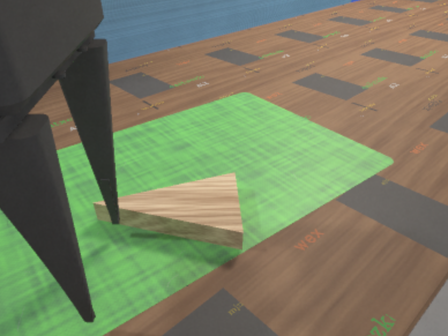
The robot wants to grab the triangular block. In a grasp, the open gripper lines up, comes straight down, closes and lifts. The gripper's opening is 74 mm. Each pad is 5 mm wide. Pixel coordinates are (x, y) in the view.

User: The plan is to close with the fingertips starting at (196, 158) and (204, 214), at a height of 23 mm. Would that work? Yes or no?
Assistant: No
